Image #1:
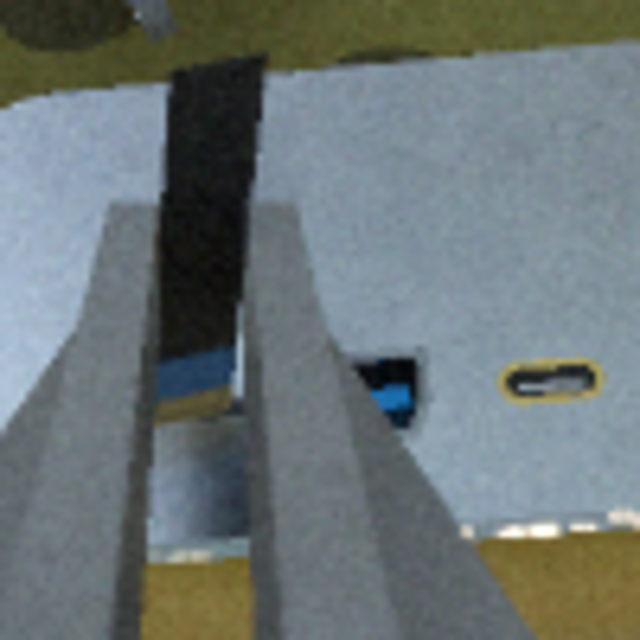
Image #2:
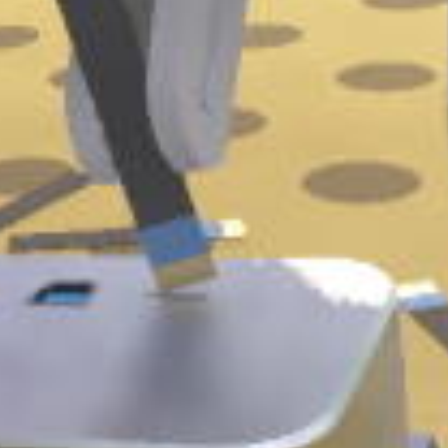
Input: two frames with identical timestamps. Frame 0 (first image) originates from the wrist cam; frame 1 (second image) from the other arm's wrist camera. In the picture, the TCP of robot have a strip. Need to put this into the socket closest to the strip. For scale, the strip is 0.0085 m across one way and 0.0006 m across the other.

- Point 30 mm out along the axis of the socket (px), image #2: (149, 90)
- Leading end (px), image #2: (189, 285)
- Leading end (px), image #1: (188, 416)
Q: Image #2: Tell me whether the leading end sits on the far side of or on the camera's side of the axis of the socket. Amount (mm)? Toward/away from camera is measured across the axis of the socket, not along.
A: Far side, 0.7 mm
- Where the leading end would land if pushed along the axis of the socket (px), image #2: (189, 291)
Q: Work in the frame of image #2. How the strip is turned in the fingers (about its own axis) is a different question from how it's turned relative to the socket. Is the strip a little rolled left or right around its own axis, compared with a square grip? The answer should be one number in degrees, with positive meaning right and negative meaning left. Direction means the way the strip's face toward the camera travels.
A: +18
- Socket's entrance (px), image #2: (175, 295)
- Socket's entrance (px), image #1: (206, 408)
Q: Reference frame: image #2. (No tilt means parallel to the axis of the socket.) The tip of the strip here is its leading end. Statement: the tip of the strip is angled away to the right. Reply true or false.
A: true
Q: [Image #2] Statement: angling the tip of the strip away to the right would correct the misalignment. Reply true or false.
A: false
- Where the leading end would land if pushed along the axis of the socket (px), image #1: (190, 422)
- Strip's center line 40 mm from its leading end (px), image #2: (96, 19)
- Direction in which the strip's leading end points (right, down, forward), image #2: [0.34, 0.88, 0.34]
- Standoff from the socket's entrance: 1.0 mm
